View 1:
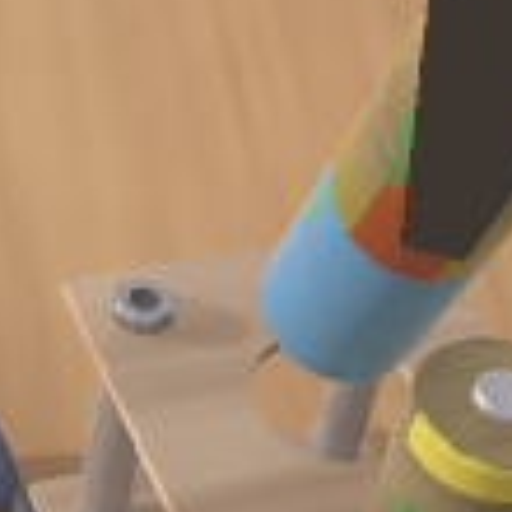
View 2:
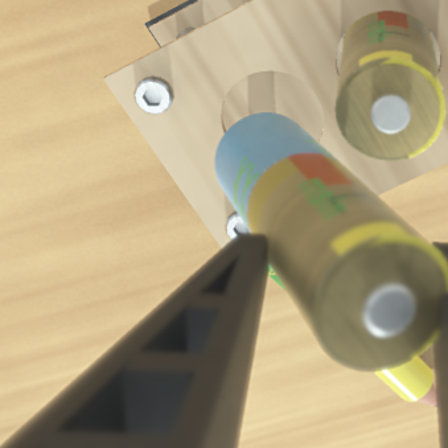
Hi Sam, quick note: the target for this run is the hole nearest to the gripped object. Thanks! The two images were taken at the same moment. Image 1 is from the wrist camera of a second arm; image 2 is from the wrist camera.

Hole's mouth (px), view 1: (338, 395)
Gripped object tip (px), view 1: (340, 305)
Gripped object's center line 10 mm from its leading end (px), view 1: (375, 257)
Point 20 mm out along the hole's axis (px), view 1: (388, 233)
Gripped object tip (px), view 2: (264, 160)
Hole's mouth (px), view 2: (272, 120)
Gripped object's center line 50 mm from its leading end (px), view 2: (386, 306)
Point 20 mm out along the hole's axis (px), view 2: (256, 174)
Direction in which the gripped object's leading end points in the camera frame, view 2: [-0.39, -0.30, 0.87]
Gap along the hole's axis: 10.7 mm
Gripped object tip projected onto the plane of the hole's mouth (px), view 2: (272, 132)
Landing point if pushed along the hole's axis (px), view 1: (315, 389)
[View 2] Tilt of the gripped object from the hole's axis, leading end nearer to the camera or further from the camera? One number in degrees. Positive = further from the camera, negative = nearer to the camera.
12.7
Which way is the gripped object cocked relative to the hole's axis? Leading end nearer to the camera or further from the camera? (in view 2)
Further
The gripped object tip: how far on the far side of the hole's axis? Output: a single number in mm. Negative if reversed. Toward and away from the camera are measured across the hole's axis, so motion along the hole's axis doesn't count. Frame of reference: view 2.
2.0
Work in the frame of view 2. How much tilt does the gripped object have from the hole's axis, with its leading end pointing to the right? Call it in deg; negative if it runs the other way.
-16.9
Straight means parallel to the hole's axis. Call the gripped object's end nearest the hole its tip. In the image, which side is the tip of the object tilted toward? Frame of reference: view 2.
Left
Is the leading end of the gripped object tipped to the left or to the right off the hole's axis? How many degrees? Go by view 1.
Left, 9.3 degrees
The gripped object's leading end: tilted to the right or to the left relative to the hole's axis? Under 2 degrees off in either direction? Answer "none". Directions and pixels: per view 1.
Left
